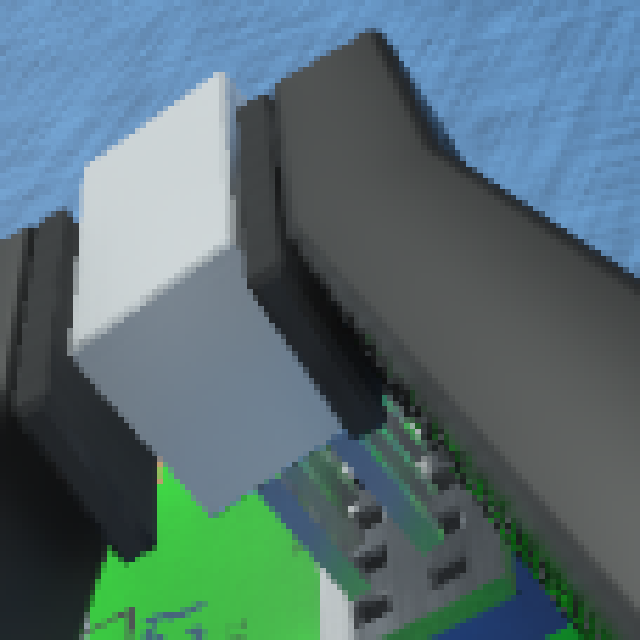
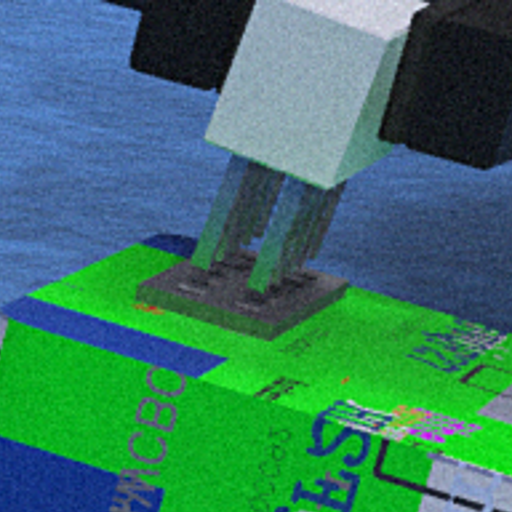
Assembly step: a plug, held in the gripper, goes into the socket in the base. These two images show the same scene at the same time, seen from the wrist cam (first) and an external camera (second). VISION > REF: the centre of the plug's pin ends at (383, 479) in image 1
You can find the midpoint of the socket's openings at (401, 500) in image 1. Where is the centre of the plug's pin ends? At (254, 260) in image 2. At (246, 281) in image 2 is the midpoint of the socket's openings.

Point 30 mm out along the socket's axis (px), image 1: (140, 115)
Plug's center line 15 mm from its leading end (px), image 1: (236, 304)
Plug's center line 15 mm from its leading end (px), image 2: (319, 95)
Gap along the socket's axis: 2 mm
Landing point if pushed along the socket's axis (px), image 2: (248, 282)
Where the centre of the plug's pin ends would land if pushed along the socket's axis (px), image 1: (398, 502)

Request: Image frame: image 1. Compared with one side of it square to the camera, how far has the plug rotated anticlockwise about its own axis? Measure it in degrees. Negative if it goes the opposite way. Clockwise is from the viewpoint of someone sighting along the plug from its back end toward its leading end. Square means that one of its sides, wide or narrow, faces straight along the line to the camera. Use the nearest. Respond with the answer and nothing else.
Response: -15

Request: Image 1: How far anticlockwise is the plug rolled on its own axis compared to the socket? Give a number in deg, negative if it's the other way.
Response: 2

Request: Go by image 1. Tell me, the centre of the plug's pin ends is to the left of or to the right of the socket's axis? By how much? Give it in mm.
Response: 0 mm

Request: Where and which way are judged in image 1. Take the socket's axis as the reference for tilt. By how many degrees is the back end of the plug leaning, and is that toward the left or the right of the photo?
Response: 5°, toward the left.

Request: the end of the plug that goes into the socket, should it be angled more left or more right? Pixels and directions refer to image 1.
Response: left

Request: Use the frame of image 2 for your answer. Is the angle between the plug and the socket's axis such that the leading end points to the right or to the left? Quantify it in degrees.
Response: 5° left

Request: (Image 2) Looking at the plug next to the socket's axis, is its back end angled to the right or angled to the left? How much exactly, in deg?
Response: 5° right
